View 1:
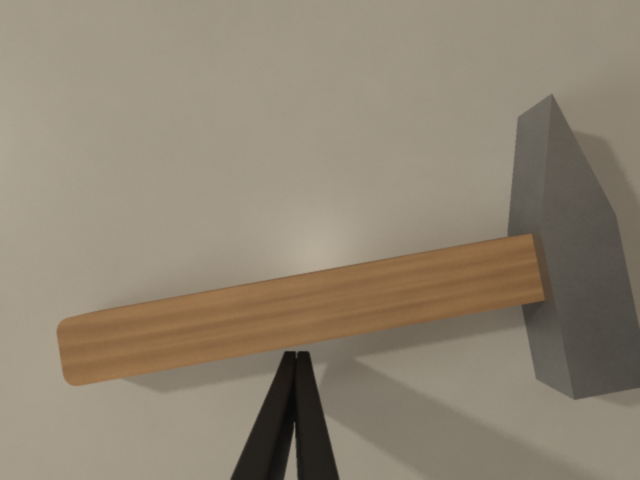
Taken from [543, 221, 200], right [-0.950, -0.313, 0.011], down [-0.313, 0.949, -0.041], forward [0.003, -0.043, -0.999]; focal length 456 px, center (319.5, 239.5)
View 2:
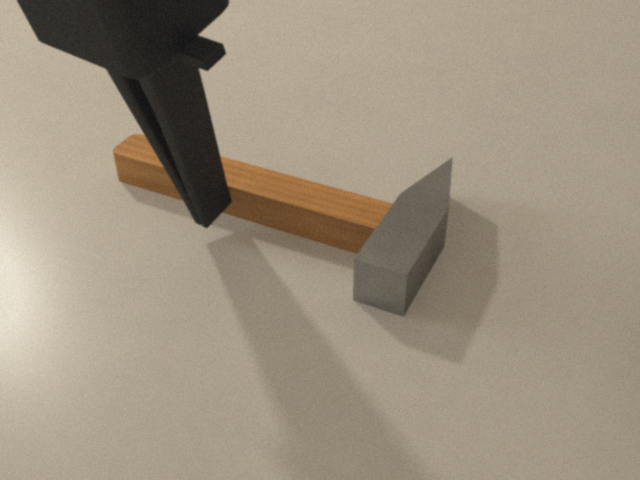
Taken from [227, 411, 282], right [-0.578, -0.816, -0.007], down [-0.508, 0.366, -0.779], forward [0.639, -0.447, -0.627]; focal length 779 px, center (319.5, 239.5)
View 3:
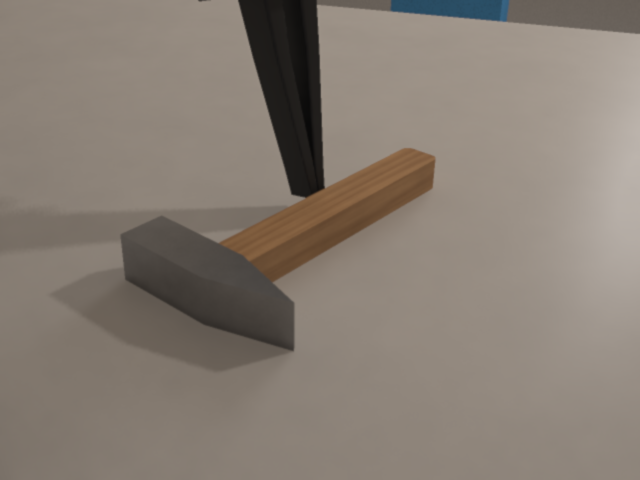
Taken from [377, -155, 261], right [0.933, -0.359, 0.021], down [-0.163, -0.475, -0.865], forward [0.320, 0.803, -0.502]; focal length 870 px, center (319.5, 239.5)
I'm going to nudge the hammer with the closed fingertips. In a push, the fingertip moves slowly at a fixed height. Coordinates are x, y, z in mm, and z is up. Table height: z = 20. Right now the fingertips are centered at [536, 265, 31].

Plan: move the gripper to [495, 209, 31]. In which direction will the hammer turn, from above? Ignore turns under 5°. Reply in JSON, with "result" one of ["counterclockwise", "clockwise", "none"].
{"result": "clockwise"}
